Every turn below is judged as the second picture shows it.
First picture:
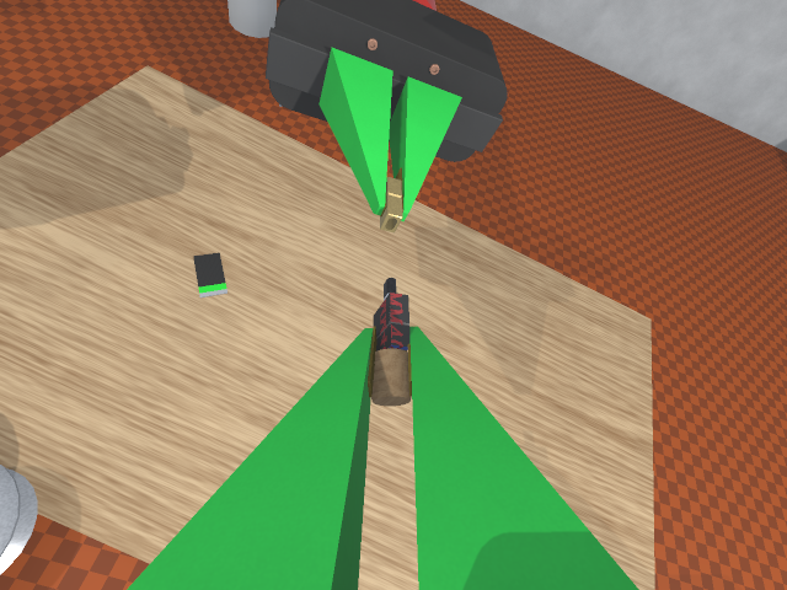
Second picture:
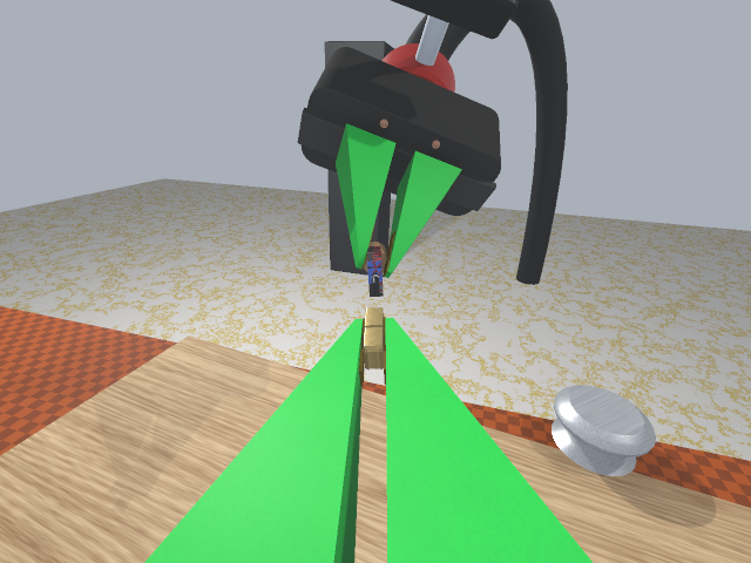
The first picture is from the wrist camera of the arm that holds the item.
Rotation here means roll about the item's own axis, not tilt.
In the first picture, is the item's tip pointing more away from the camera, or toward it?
away
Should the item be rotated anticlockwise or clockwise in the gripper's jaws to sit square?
clockwise
